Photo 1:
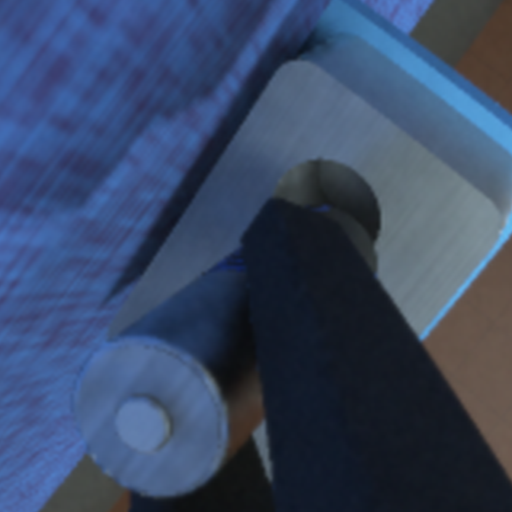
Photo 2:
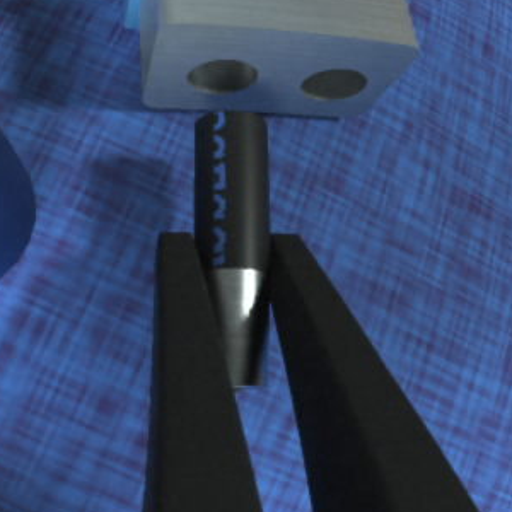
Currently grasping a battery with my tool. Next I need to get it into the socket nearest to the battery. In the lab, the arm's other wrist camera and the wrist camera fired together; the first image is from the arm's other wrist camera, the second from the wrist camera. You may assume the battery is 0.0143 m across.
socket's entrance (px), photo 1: (325, 215)
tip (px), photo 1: (321, 262)
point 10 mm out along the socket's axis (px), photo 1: (302, 238)
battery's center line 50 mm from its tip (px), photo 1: (146, 420)
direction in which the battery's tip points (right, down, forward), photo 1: [0.54, -0.32, 0.78]
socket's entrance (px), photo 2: (222, 77)
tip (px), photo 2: (230, 124)
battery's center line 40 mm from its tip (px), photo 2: (230, 331)
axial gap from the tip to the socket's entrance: 12.4 mm
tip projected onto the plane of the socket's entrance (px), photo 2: (225, 69)
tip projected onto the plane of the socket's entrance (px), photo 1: (347, 232)

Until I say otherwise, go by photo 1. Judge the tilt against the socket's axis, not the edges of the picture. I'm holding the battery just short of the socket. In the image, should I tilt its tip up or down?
Up

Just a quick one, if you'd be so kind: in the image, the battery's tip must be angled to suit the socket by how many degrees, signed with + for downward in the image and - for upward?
-4°

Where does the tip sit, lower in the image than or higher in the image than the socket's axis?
lower

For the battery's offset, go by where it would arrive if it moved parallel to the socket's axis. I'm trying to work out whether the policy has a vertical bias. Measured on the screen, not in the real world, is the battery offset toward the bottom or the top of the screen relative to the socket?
Bottom

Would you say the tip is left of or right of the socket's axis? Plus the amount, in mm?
right, 3.2 mm

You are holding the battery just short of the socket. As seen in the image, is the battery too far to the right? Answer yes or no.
Yes

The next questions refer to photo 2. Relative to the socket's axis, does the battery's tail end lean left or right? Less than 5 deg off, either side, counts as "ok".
ok

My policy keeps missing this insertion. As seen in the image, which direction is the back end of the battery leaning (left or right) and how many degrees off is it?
Left, 3 degrees
